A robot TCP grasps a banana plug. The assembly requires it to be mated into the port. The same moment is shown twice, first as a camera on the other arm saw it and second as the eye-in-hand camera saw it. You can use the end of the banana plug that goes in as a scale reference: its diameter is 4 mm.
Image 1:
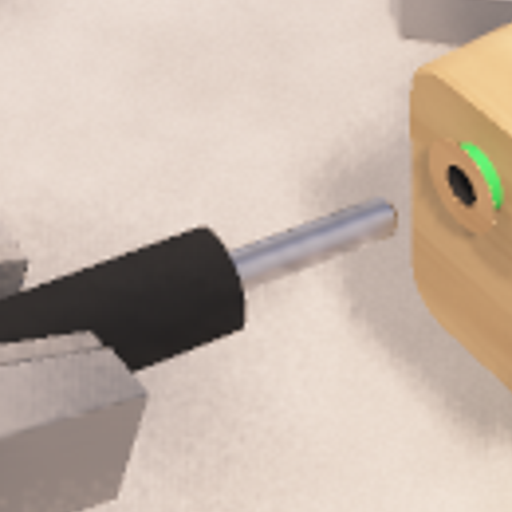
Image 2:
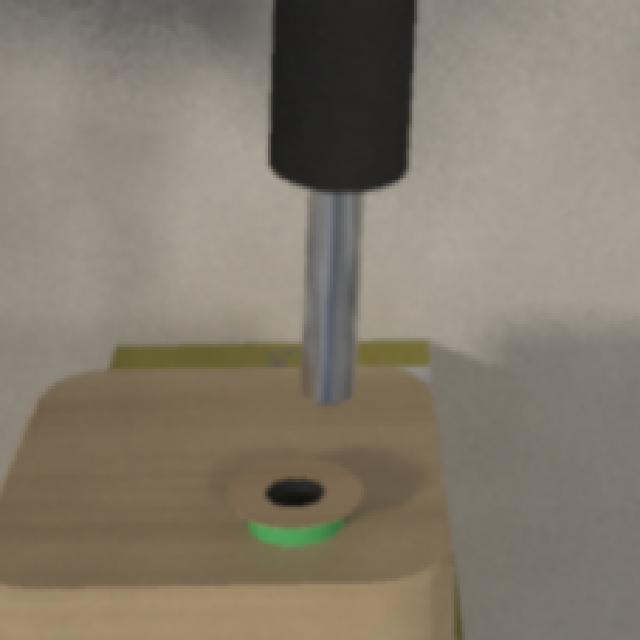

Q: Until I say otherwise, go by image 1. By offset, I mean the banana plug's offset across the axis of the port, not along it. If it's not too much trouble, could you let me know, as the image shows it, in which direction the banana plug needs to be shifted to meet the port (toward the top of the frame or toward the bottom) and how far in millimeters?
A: Toward the bottom of the frame, 0.8 mm
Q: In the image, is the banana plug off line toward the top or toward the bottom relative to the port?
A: Toward the top
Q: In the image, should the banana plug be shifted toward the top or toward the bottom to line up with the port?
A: Toward the bottom
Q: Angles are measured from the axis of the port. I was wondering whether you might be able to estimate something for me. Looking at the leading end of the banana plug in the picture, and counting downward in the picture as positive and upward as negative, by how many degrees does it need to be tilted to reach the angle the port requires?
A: -7°
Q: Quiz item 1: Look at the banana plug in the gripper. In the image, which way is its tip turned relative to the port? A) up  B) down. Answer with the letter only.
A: B
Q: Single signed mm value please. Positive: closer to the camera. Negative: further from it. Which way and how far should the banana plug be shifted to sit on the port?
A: 2.9
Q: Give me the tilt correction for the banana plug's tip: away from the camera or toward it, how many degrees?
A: Toward the camera, 2°
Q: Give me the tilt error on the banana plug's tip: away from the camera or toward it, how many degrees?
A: Away from the camera, 2°
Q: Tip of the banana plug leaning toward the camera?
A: No
